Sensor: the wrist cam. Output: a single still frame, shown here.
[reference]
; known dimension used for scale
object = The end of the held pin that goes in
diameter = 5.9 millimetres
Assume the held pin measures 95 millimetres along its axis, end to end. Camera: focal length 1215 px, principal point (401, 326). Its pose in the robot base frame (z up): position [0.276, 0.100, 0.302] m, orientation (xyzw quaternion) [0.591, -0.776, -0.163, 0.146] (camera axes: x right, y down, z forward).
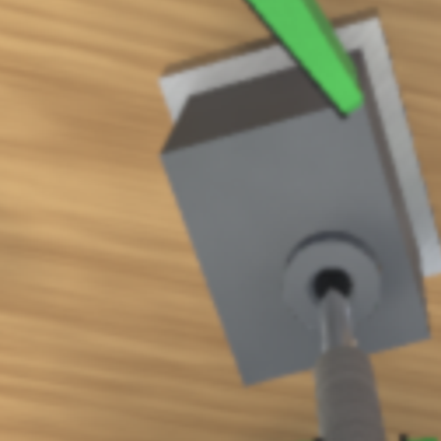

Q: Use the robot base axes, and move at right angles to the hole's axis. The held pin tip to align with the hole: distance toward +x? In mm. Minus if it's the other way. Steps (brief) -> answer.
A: Move to the right ≈ 0.1 mm, along [-0.32, -0.95, 0.00]
Move away from the viewer ≈ 3.9 mm, along [-0.95, 0.32, 0.00]
x: 0.1 × -0.32 + 3.9 × -0.95 = -3.7 mm
Answer: -3.7

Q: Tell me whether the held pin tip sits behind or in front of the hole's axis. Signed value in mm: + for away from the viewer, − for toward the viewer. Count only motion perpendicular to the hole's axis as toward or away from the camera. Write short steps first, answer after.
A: Tip at (331, 290), hole at (332, 287)
Gap along the axis ≈ 10.3 mm
Pushed straight in, it lands at (332, 271)
Its miss has a component of 16.7 px toward the viewer
Scale that way ≈ 4.27 px/mm
Offset = 16.7 / 4.27 = 3.9 mm
Answer: -3.9

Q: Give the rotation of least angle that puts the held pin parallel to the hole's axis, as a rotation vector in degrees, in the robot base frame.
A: [-4, 1, 0]

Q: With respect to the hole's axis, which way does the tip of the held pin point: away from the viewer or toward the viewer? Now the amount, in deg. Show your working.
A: If it were straight, the held pin would be seen about 24° from end-on
It's seen about 24° from end-on
Its back end leans 24 - 24 = 0°
Answer: 0 degrees

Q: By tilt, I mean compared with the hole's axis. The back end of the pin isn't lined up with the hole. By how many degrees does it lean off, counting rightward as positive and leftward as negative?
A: +4°

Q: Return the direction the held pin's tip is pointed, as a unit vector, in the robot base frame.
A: [0.02, 0.07, -1.00]

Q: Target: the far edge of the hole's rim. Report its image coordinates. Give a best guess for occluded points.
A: (331, 306)

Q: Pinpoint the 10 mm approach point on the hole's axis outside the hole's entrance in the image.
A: (331, 306)

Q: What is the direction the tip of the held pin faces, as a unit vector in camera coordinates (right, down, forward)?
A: [-0.11, -0.42, 0.90]

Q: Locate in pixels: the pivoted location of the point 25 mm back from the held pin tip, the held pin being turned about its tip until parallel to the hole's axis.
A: (329, 342)

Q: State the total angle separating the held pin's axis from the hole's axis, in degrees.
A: 4 degrees
